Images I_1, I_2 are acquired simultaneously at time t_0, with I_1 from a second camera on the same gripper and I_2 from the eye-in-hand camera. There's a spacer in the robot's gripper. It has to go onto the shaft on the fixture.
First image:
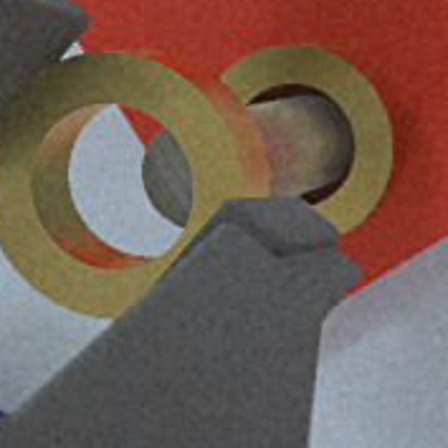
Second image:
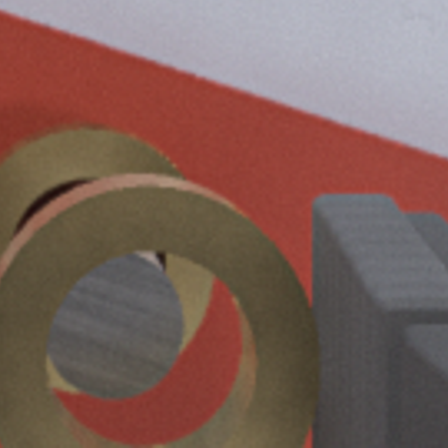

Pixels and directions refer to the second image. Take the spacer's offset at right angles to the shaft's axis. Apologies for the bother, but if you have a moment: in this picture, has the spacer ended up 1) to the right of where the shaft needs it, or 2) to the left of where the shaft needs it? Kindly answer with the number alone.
1
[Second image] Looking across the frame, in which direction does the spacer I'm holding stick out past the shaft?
To the right.
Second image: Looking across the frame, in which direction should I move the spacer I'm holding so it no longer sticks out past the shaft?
To the left.
